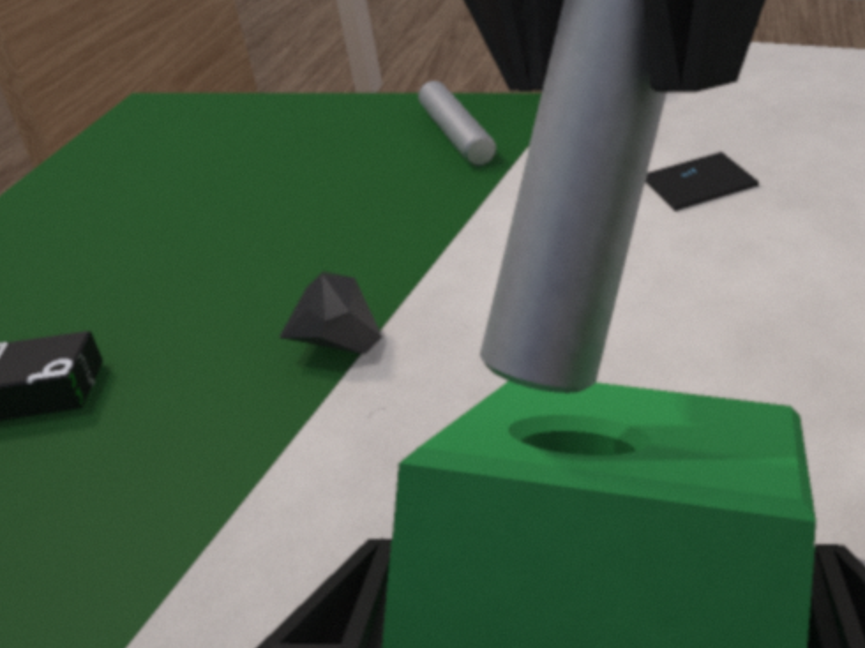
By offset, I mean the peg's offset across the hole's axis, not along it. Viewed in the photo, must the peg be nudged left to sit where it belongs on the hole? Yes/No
No

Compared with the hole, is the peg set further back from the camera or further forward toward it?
Further forward

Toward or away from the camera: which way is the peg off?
Toward the camera

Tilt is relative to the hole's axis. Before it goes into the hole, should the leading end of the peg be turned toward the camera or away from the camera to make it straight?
toward

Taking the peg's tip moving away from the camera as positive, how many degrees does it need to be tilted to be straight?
-3°

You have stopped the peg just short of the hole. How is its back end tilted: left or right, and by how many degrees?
Right, 9°

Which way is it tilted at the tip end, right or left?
left
